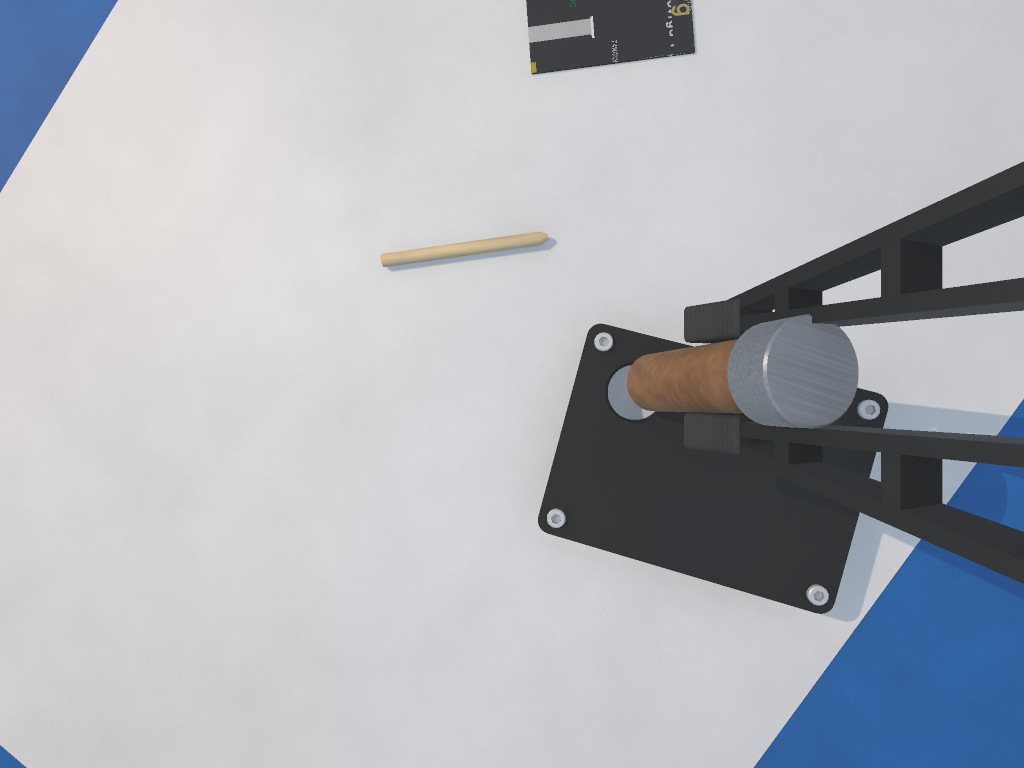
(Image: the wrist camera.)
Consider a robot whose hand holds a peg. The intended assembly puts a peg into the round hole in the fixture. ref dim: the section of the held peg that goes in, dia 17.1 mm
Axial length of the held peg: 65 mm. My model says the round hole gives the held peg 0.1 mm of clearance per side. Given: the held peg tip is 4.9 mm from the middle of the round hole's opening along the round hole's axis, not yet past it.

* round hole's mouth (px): (636, 392)
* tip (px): (653, 382)
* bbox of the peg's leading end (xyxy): [627, 354, 678, 410]
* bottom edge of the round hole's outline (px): (636, 420)
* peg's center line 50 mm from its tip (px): (764, 374)
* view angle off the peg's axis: 28°
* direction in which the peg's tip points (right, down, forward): [-0.25, 0.03, 0.97]
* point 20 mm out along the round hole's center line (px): (643, 392)
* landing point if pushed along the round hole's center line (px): (651, 382)
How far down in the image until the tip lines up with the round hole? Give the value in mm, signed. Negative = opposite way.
2.9
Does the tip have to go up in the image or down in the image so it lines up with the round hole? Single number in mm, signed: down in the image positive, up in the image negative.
2.9
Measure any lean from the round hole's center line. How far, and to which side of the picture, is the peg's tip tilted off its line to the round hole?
21° to the left
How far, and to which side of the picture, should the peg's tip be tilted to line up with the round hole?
21° to the right
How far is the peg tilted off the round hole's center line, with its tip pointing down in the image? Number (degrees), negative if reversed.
1
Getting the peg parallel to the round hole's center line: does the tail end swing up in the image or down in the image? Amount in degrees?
down, 1°
